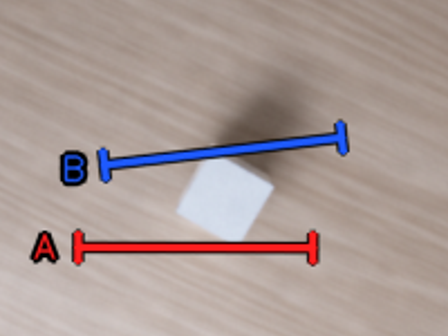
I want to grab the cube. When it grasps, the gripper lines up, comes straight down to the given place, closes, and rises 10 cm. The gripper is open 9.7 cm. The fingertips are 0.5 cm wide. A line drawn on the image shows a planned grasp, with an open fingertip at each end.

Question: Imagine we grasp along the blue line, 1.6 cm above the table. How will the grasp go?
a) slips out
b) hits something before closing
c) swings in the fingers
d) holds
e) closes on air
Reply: a
